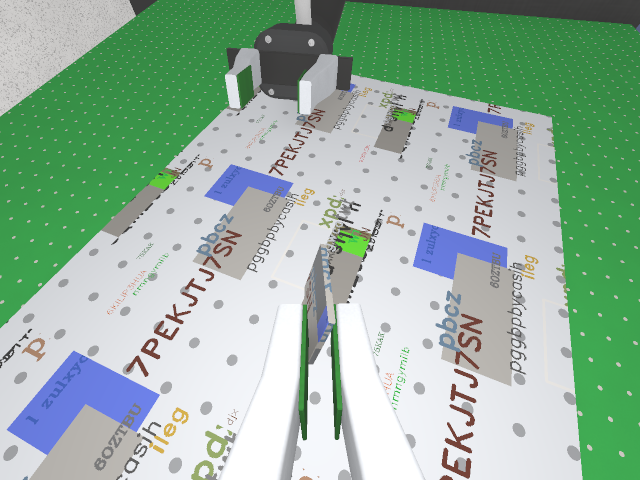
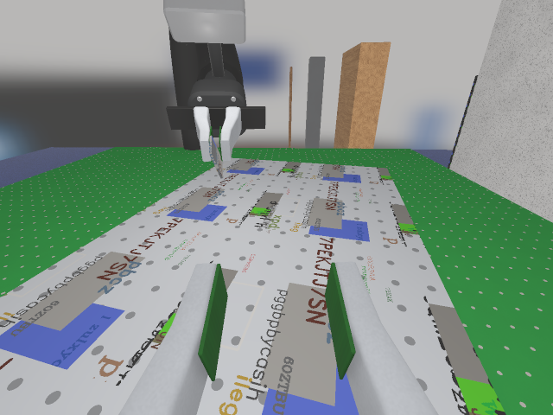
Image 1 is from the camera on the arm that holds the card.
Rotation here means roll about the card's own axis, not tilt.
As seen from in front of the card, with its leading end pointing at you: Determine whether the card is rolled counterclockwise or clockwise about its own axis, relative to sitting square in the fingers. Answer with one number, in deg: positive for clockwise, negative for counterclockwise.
-15.9
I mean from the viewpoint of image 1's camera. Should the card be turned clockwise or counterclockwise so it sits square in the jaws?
counterclockwise
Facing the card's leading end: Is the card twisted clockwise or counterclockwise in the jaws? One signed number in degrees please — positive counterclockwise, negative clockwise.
15.9
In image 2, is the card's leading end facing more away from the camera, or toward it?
toward
